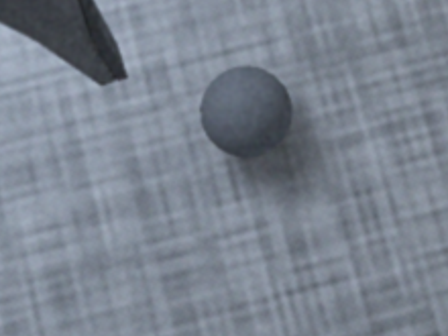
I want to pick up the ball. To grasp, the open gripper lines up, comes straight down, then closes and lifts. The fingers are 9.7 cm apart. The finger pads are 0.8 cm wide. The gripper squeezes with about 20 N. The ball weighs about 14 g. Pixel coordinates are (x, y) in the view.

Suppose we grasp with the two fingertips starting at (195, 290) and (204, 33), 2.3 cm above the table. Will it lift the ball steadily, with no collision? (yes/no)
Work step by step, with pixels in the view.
Way in: clear.
The fingers overlap it by 0.7 cm from their tips.
They only catch its edge, so the first finger pushes it aside.
Answer: no
